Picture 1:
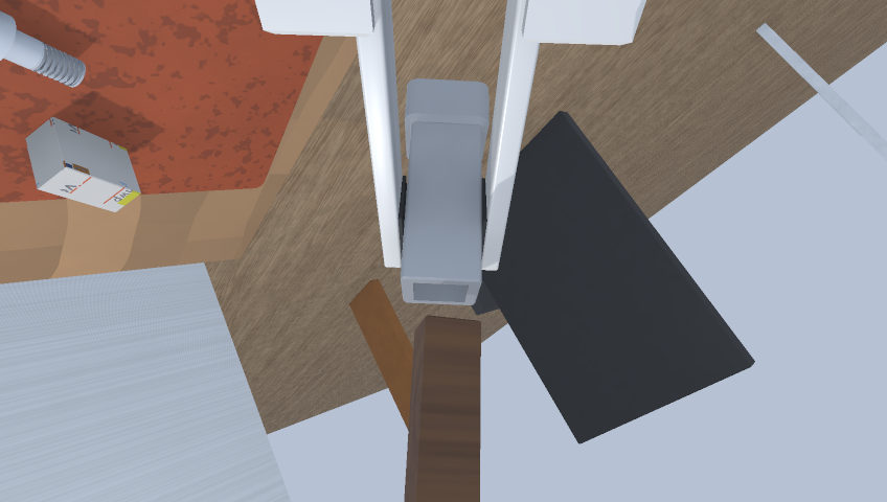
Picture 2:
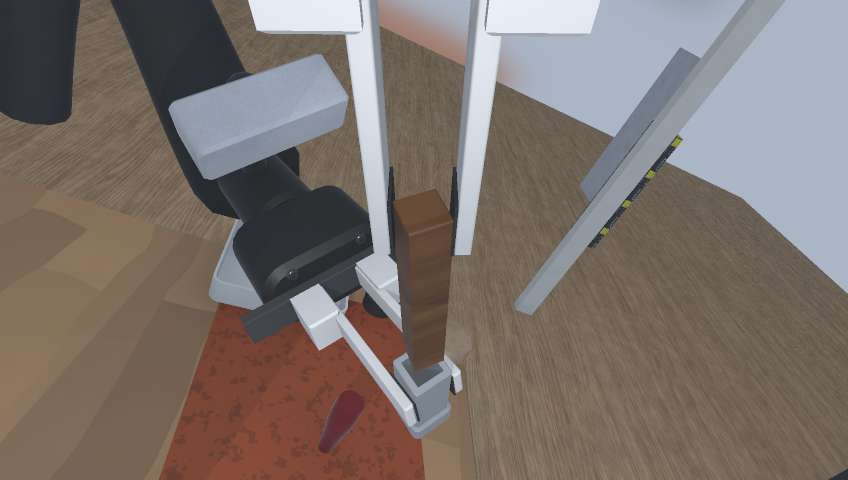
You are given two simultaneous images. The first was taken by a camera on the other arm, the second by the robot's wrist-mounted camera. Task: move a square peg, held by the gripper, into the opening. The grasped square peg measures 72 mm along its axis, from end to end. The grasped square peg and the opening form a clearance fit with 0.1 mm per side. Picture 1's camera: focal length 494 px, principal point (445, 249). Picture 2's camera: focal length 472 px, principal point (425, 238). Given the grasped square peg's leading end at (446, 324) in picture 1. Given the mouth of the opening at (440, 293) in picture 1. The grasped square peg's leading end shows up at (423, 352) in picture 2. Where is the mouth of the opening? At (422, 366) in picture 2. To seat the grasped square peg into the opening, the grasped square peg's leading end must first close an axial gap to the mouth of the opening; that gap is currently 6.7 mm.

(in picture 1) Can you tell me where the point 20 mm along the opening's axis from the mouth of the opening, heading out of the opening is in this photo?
(436, 399)
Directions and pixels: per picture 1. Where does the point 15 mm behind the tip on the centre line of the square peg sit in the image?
(443, 408)
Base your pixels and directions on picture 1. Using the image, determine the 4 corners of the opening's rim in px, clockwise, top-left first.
(412, 282), (468, 285), (464, 302), (413, 300)
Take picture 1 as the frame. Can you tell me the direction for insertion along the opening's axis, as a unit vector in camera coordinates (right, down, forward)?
[0.03, -0.91, 0.40]
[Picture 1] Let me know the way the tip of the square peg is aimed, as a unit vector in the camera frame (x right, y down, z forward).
[0.03, -0.91, 0.41]
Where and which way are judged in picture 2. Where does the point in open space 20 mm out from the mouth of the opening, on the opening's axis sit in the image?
(422, 340)
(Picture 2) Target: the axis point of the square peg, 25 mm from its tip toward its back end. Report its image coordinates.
(423, 316)
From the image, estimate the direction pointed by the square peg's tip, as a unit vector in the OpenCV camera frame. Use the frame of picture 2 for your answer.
[0.00, 0.61, 0.79]
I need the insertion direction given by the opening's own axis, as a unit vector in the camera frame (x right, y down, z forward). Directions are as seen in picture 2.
[-0.01, 0.61, 0.79]
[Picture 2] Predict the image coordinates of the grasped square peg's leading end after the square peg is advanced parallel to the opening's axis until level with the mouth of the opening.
(423, 361)
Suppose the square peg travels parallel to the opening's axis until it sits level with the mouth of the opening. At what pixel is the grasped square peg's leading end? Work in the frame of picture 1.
(447, 291)
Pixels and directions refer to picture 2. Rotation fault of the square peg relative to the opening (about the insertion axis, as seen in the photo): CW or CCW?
CW
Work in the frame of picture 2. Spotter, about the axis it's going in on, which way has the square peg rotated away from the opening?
Clockwise
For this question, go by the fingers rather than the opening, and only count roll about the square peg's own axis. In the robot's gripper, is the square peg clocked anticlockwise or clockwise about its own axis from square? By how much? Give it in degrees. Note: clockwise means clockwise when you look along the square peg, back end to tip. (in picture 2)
22° anticlockwise
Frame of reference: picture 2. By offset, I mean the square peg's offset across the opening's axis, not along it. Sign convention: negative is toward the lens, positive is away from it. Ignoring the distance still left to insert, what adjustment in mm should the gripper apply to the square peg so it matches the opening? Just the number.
-2
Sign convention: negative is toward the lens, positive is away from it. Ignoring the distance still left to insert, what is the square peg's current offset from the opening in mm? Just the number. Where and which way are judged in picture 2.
2
